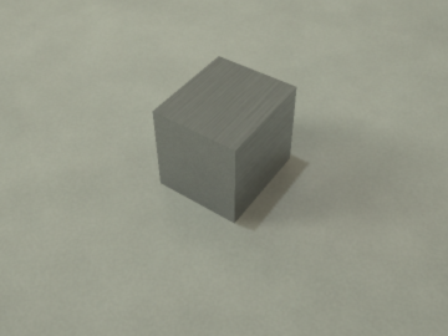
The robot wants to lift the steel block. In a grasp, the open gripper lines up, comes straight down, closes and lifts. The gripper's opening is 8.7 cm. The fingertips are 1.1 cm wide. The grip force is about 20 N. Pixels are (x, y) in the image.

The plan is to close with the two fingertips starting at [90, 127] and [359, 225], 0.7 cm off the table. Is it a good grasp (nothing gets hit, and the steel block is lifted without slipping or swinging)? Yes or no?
Yes
